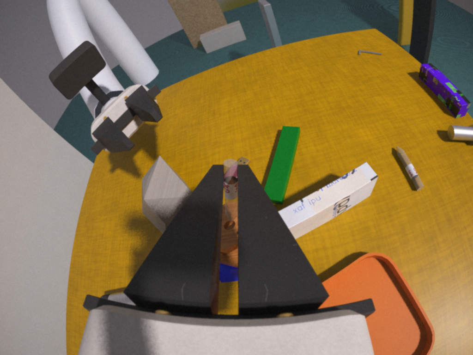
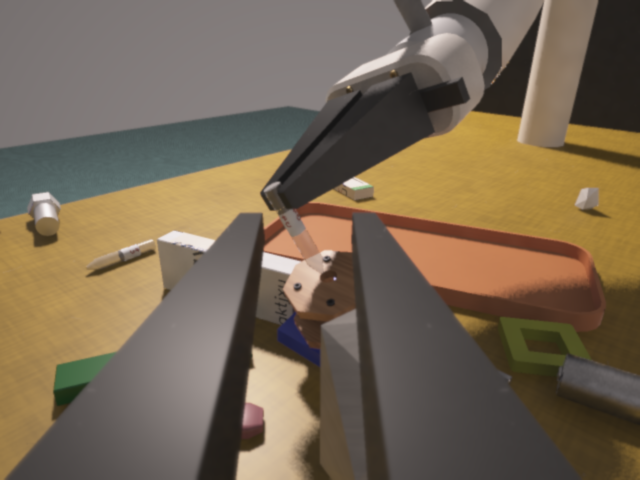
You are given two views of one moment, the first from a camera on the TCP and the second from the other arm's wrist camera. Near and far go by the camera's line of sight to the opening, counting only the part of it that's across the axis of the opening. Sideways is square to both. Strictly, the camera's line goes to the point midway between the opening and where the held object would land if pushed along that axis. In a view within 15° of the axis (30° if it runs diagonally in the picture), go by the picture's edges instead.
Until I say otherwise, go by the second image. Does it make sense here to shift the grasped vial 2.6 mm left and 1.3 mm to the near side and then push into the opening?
Not yet. That move goes the wrong way. Tilt the grasped vial's rear end 14° right and 14° to the near side, pivoting on its tip. Move the grasped vial 2.6 mm right and 1.3 mm to the near side. Then slide it straight in.
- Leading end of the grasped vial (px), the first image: (231, 221)
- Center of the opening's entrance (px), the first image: (229, 225)
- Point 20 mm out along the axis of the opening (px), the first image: (219, 207)
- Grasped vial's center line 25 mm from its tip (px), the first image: (231, 196)
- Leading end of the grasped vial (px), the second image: (321, 272)
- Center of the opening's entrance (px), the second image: (328, 276)
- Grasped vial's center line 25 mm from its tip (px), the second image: (298, 233)
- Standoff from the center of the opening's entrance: 2.6 mm
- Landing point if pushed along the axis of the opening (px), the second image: (322, 276)
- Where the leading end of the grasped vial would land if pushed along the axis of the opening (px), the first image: (232, 223)
